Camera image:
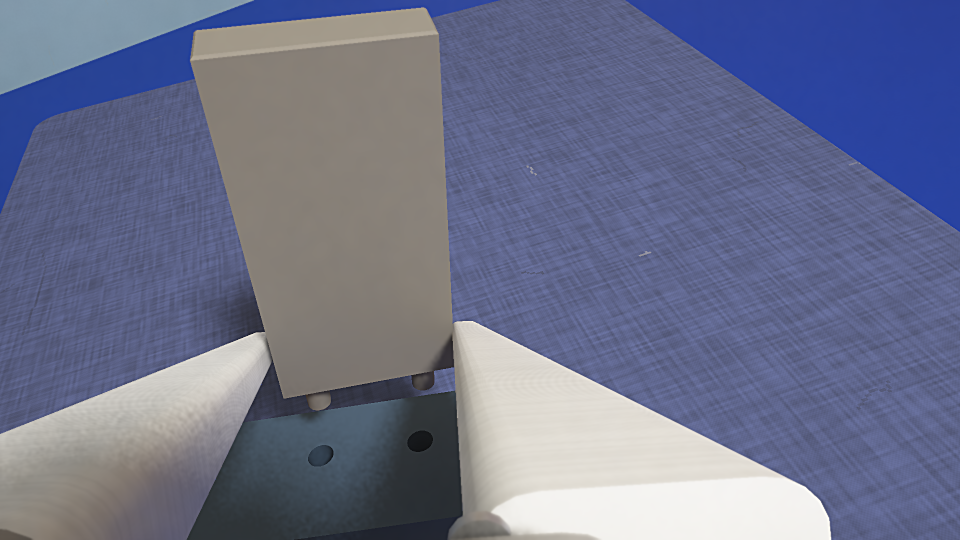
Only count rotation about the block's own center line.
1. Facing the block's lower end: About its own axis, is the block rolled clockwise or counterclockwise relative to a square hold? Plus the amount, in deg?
10 deg clockwise
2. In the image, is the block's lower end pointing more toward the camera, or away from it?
Away
